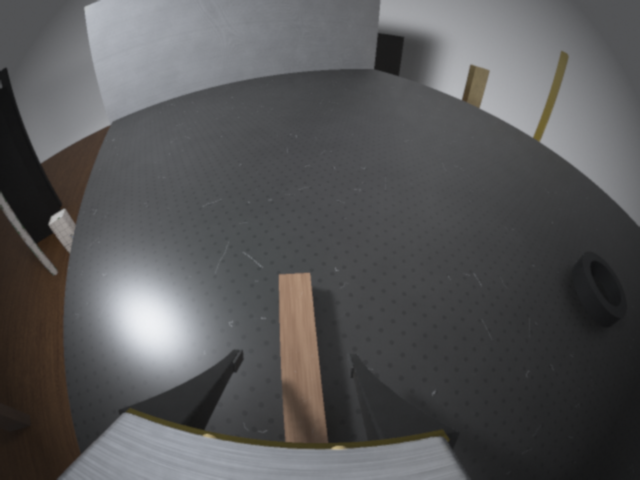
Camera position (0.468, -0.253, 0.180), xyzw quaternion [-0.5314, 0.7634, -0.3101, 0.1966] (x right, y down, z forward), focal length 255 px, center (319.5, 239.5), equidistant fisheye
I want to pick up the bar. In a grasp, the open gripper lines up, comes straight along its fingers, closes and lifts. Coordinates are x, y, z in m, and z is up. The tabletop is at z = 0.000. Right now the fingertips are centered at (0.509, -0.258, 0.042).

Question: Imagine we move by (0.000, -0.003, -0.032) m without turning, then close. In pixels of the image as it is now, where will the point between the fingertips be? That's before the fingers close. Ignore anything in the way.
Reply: (302, 370)

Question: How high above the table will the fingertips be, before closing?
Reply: 0.010 m

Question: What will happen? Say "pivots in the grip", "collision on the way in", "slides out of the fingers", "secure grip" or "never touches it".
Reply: secure grip

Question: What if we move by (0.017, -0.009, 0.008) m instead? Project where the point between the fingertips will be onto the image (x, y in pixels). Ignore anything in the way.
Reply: (299, 321)

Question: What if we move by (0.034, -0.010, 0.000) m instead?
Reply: (293, 302)

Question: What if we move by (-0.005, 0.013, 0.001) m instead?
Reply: (273, 372)

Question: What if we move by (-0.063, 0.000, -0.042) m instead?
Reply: (331, 456)

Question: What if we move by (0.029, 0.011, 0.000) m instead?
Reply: (262, 318)

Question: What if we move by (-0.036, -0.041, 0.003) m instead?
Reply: (391, 387)

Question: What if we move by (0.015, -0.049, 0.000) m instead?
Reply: (362, 308)

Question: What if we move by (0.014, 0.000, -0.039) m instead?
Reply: (291, 356)
